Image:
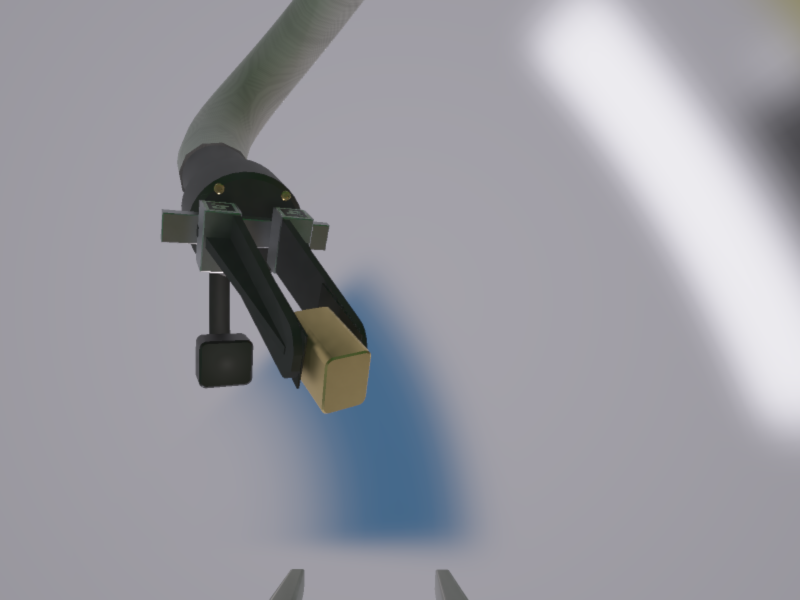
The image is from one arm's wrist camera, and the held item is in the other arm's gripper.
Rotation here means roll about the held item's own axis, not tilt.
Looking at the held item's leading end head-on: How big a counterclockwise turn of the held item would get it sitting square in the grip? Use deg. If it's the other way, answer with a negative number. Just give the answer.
-6.0
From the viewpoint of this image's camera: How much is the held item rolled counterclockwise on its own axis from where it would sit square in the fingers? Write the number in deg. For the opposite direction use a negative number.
+6.0
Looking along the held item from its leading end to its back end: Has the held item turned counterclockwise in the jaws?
Yes
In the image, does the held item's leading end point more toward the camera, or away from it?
Toward
